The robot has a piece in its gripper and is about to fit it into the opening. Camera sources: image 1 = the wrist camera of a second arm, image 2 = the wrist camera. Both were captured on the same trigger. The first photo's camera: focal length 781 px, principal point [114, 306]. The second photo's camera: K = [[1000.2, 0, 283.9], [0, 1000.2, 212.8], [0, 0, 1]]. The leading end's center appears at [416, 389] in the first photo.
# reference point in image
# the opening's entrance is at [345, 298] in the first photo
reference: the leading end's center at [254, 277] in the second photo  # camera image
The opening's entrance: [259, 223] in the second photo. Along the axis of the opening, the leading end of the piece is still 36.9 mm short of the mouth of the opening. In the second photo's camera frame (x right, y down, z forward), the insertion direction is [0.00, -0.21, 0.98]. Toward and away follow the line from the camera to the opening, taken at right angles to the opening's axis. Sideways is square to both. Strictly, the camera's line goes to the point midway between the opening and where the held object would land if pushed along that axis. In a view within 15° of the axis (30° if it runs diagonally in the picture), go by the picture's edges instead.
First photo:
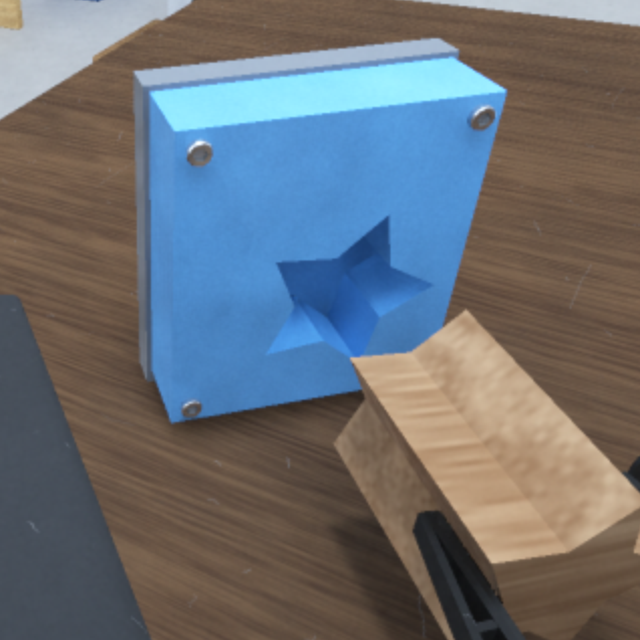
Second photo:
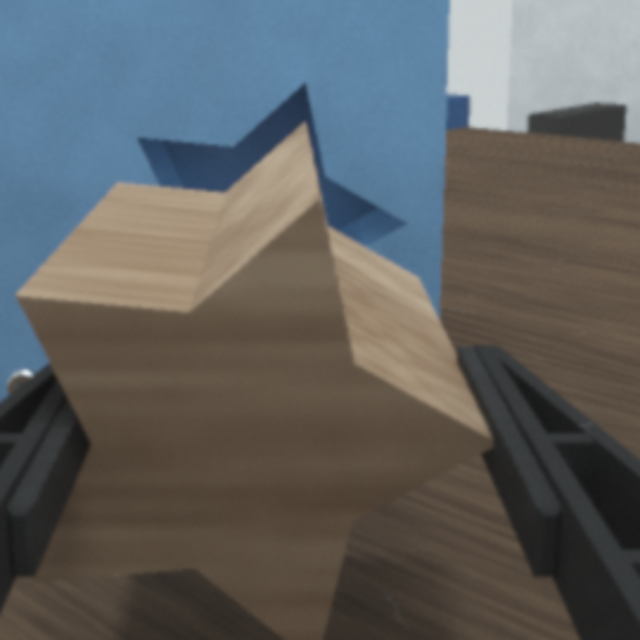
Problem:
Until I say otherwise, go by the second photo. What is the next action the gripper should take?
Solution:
It's lined up and straight, so guide it straight in.
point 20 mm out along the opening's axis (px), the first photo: [380, 345]
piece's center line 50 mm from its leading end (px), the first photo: [558, 576]
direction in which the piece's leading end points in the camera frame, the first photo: [-0.20, -0.58, 0.79]
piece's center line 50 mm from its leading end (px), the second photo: [237, 431]
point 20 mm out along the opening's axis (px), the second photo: [256, 252]
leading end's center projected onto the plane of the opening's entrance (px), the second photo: [260, 219]
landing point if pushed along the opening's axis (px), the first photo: [346, 296]

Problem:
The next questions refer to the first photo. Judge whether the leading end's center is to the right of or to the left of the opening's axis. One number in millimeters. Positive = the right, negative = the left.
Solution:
0.5
